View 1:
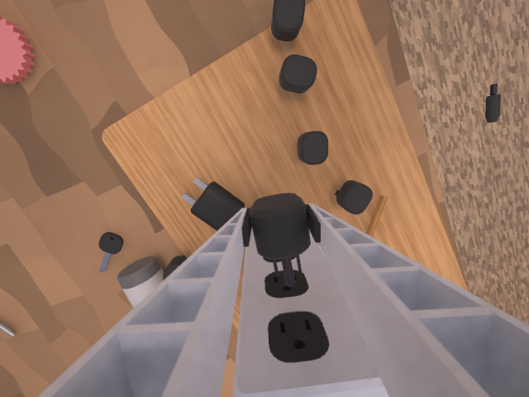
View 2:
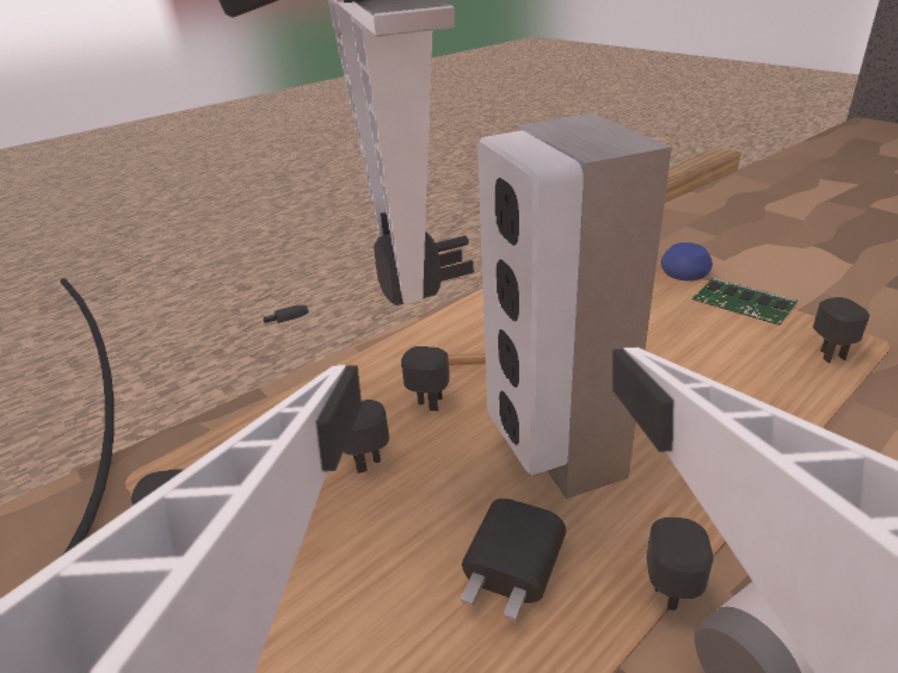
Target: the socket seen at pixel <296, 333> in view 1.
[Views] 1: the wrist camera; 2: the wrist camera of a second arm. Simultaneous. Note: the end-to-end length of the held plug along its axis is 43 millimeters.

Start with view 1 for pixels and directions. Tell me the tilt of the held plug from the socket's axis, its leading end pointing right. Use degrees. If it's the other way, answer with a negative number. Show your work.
Leading end at (289, 277)
30 mm back along its center line: (279, 225)
If it were straight, that would be at (284, 224)
The difference has a component of 4.5 px left
At about 2.01 px/mm, that's 4.5 / 2.01 = 2.2 mm
Its tail end leans asin(2.2 / 30) = 4° that way, so its leading end points right
So: 4
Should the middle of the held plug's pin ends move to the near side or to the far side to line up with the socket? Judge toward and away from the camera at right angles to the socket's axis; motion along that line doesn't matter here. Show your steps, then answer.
View 1: leading end at (289, 277), socket at (296, 333)
View 2: leading end at (467, 251), socket at (506, 212)
Let g be the gap along the axis, d the offset away from view 1's camera, and s the offset to the right in view 1
s ≈ -1.0 mm
In view 1 it looks 25.7 mm out along the axis: 0.72 g + 0.7 d = 25.7
In view 2 it looks 14.4 mm across the axis (down is positive): 0.87 d - 0.5 s = 14.4
Solving: g = 20.2 mm, d = 16.0 mm
So: Near side
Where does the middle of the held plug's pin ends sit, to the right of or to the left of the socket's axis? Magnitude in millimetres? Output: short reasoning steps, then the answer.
Leading end at (289, 277), socket at (296, 333)
Gap along the axis ≈ 20.3 mm
Pushed straight in, it lands at (292, 310)
Its miss has a component of 2.0 px left
Scale that way ≈ 1.94 px/mm
Offset = 2.0 / 1.94 = 1.0 mm
So: Left, 1.0 mm
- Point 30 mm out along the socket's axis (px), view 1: (291, 278)
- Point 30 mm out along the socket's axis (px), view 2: (446, 224)
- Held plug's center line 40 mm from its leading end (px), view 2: (388, 271)
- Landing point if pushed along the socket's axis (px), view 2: (506, 242)
